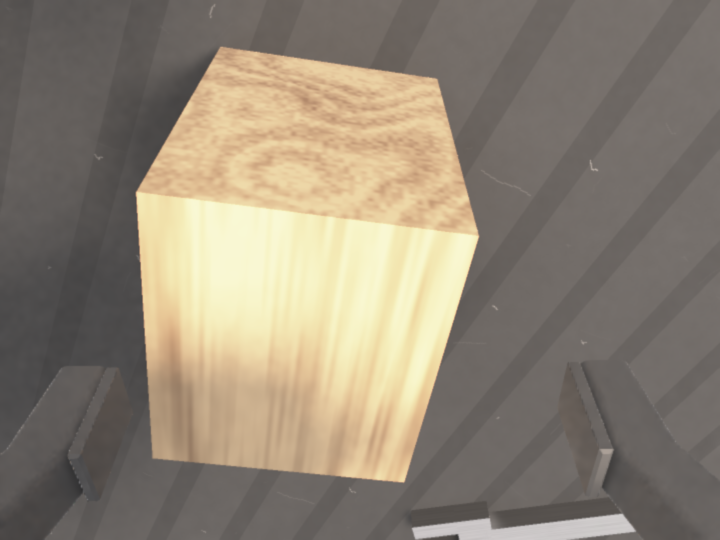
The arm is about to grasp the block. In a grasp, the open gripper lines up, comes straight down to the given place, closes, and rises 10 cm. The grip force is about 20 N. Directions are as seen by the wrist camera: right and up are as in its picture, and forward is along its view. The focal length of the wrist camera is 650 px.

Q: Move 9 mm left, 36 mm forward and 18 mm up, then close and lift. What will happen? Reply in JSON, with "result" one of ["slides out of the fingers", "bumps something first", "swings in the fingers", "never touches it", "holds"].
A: {"result": "holds"}

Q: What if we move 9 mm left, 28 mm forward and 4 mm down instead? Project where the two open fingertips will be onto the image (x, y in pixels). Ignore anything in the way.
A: [132, 385] and [482, 381]

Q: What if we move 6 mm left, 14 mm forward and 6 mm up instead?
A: [123, 347] and [509, 342]

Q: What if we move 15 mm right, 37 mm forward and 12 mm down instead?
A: [248, 413] and [576, 409]
